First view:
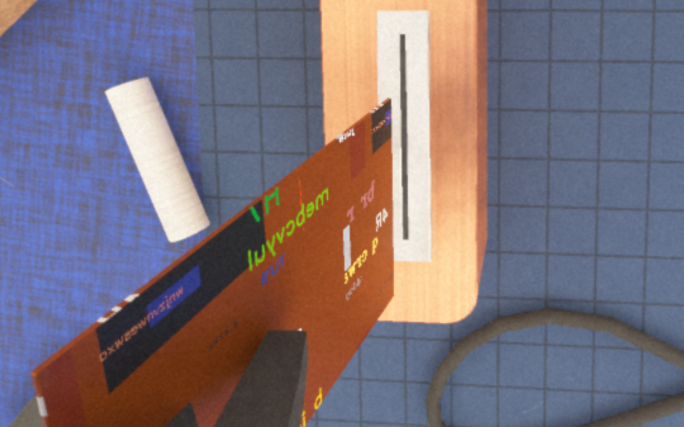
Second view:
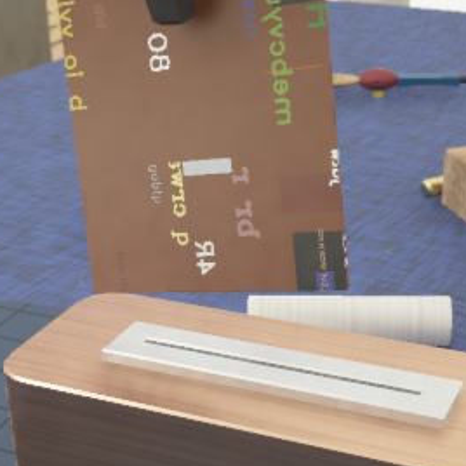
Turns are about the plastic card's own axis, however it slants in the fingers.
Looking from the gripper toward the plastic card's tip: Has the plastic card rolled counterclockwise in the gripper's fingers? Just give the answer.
no

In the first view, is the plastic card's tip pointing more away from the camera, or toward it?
away
